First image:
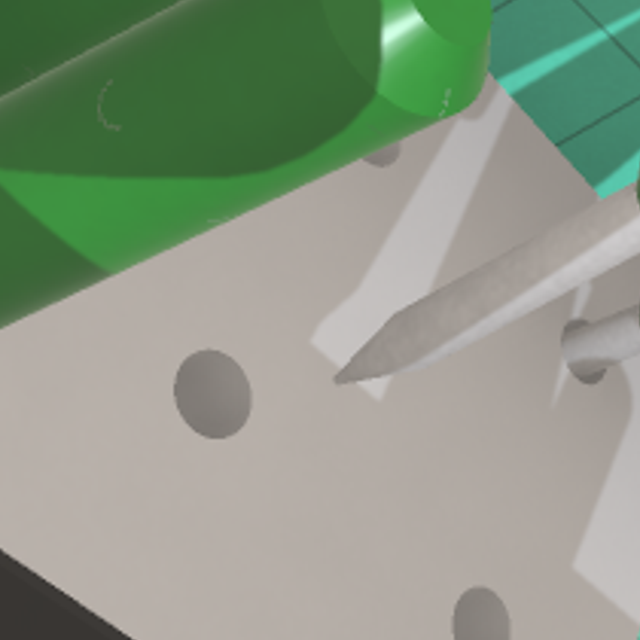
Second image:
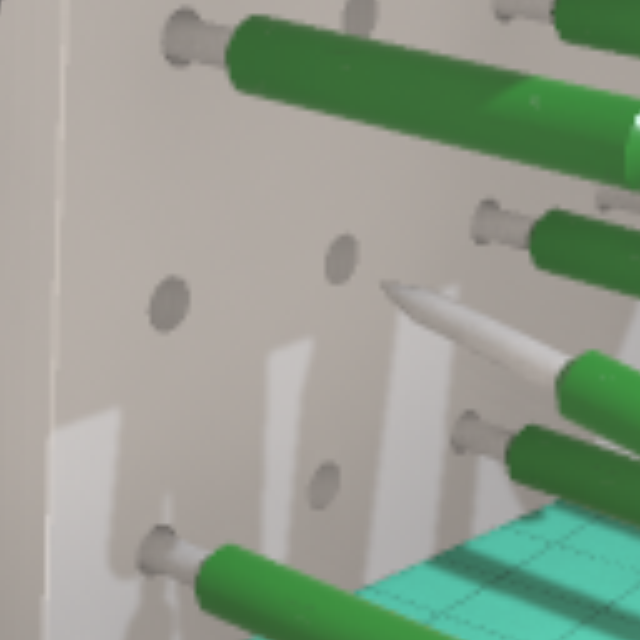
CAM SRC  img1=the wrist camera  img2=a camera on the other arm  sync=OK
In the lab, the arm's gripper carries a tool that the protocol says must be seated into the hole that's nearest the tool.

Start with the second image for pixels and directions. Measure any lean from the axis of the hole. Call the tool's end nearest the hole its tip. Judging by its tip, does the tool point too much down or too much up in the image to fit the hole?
up
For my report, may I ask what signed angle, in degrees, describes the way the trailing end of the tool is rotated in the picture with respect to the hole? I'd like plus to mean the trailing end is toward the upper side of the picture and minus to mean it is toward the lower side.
-8°
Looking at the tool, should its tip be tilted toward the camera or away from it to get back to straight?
away
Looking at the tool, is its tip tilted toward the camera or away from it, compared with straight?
toward
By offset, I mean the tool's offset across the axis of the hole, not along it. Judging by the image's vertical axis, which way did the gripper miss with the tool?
Down
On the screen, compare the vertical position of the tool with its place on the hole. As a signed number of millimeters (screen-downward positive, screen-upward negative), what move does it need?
-1 mm
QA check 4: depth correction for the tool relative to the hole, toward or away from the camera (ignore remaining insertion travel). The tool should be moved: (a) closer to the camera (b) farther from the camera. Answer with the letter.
b
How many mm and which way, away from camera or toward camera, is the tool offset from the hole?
3 mm toward the camera.
